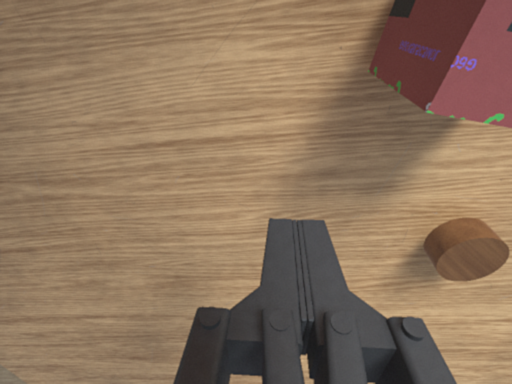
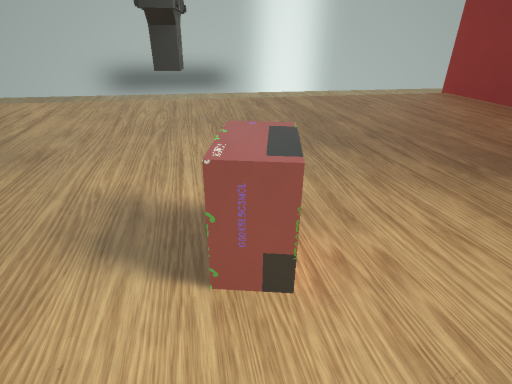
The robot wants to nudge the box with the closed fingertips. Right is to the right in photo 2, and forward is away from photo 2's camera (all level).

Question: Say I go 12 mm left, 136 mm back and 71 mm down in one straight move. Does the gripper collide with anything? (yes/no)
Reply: no
